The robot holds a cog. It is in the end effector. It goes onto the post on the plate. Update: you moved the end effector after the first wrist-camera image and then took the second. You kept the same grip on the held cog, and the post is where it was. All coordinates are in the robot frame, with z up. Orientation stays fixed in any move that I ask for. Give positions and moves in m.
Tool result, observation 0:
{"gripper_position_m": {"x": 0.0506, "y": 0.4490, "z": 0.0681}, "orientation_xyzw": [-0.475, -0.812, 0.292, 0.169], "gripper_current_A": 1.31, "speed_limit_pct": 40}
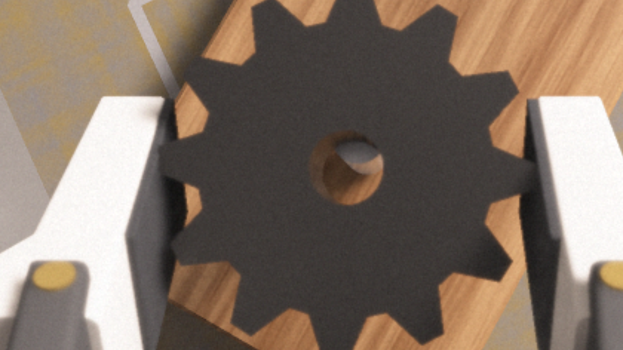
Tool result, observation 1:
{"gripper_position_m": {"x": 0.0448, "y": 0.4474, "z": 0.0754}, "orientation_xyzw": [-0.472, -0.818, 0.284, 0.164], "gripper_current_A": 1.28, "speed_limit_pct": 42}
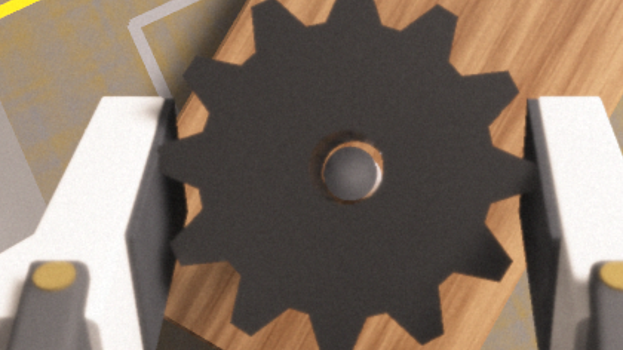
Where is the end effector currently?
{"x": 0.0448, "y": 0.4474, "z": 0.0754}
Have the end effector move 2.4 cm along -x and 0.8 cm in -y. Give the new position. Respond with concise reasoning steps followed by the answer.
Now at {"x": 0.0448, "y": 0.4474, "z": 0.0754}
Move by {"x": -0.0240, "y": -0.0080, "z": 0.0000}
x: 0.0448 - 0.0240 = 0.0208
y: 0.4474 - 0.0080 = 0.4394
z: 0.0754 + 0.0000 = 0.0754
Answer: {"x": 0.0208, "y": 0.4394, "z": 0.0754}
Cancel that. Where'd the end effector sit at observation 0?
{"x": 0.0506, "y": 0.4490, "z": 0.0681}
